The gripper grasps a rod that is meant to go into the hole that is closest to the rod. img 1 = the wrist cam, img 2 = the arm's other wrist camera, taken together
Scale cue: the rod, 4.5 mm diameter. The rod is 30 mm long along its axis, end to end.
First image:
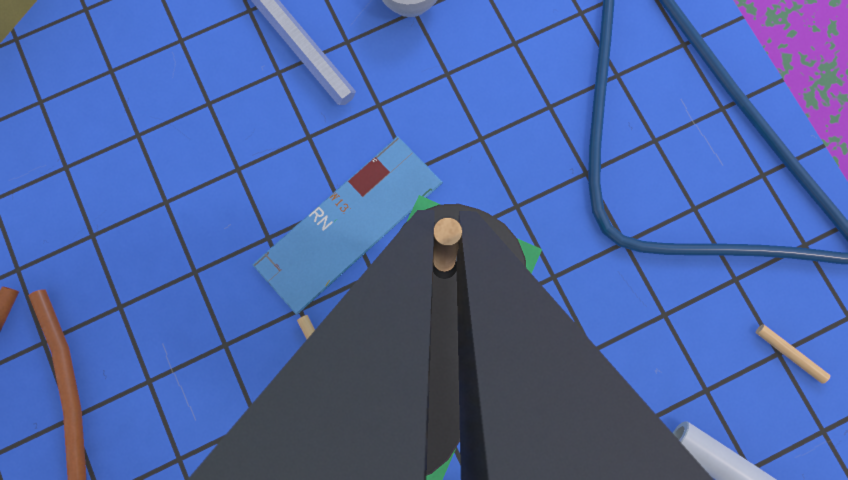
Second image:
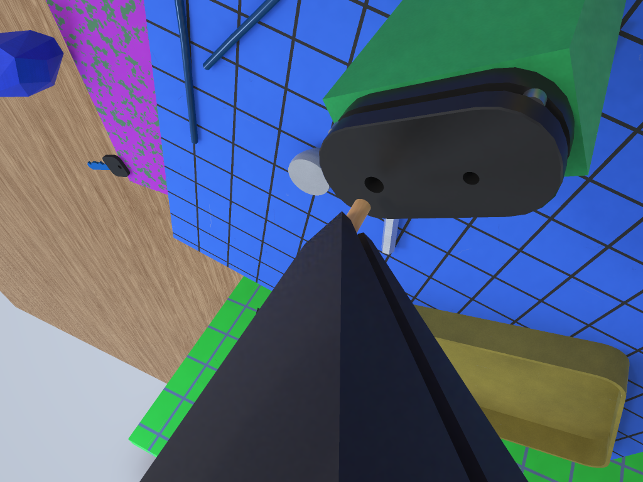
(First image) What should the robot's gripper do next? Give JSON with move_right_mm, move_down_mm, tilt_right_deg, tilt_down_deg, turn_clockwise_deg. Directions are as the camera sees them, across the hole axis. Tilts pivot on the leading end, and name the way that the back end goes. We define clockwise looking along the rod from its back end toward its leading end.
{"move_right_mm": 0.2, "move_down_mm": 0.0, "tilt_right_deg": 0, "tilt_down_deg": 0, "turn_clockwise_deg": 0}
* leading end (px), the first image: x=444, y=260
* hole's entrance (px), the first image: x=444, y=266
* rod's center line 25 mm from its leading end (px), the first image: x=447, y=237
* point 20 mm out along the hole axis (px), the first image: x=446, y=250
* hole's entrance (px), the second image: x=374, y=184
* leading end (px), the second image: x=362, y=205
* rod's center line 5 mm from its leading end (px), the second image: x=354, y=218
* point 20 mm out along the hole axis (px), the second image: x=342, y=237
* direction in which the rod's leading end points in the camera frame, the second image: [0.44, -0.70, 0.56]
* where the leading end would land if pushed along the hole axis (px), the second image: x=374, y=185
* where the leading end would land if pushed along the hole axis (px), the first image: x=443, y=266
